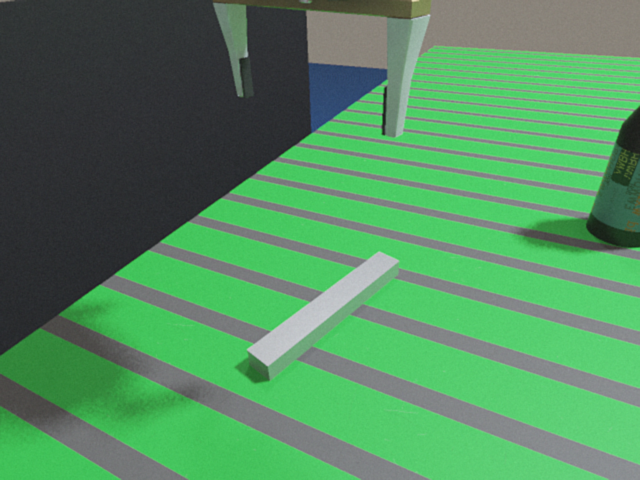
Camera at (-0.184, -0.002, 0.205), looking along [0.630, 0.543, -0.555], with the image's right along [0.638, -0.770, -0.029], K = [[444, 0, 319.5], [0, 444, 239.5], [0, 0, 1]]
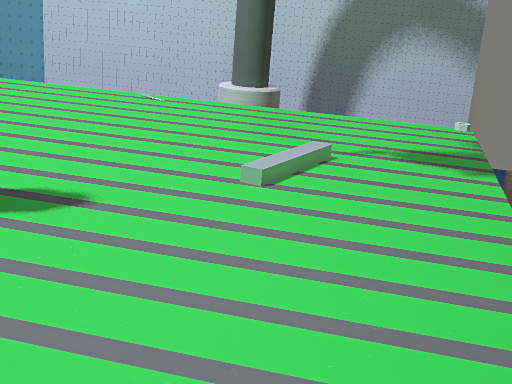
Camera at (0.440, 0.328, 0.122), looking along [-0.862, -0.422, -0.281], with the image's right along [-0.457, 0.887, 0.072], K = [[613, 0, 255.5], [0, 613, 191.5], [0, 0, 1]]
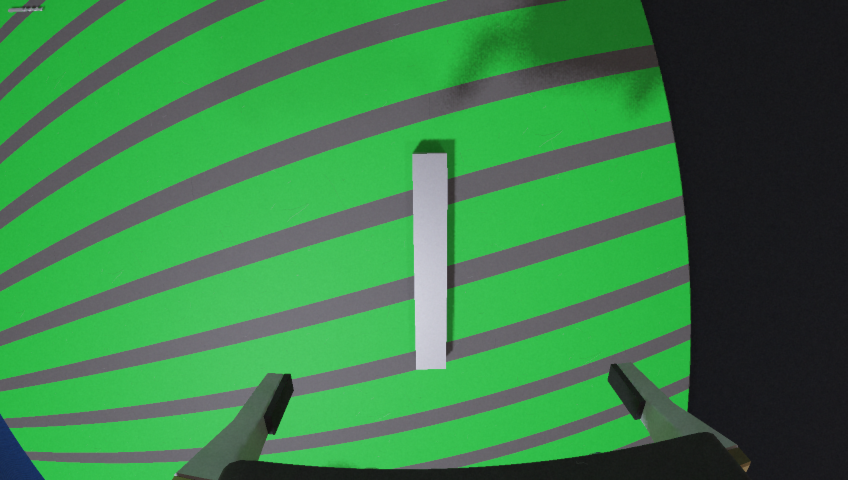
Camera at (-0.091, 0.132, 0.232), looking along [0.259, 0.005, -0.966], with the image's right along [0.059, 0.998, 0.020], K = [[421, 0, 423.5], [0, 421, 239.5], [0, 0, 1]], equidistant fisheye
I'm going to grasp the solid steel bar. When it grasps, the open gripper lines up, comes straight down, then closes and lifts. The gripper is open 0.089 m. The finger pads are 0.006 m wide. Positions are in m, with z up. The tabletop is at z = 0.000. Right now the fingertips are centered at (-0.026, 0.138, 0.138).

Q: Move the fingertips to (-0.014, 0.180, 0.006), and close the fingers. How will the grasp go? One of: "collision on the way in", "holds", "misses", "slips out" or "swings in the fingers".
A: collision on the way in

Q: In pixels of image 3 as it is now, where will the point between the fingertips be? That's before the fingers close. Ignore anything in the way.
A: (507, 261)

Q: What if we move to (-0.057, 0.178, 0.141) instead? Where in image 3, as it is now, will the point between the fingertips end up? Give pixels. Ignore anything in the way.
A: (609, 265)

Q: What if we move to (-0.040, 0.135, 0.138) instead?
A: (442, 337)

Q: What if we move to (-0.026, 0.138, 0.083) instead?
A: (441, 303)

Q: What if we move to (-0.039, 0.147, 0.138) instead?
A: (488, 337)

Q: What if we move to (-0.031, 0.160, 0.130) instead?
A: (528, 345)

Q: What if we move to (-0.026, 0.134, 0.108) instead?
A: (434, 333)

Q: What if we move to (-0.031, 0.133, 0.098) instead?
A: (430, 307)
